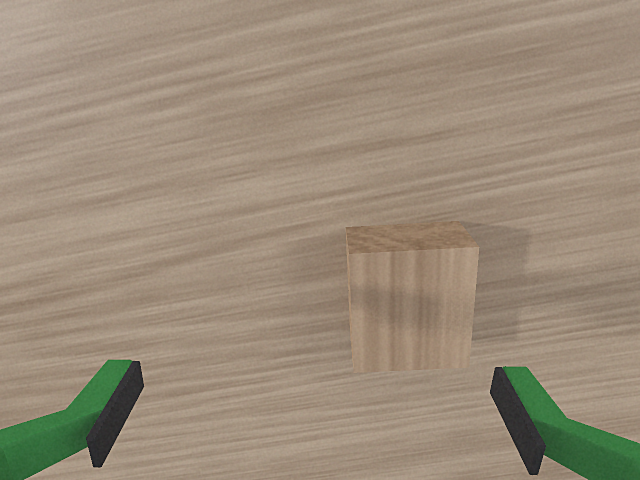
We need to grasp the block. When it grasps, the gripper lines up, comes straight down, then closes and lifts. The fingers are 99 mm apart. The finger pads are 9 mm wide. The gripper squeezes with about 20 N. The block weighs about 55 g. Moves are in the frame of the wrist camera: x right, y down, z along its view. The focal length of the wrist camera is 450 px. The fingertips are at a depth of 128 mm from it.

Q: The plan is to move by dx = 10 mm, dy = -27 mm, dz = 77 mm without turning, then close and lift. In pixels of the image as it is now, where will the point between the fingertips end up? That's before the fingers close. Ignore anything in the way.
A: [341, 266]

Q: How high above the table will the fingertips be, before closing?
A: 10 mm

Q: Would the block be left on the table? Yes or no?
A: Yes

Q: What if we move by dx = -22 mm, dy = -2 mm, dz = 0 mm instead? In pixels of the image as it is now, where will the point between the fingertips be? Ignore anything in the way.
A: [241, 369]

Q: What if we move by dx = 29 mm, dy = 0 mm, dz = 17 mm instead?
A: [407, 359]

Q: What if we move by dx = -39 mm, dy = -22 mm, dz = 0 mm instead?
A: [181, 299]

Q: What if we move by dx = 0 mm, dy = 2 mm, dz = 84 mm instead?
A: [318, 325]
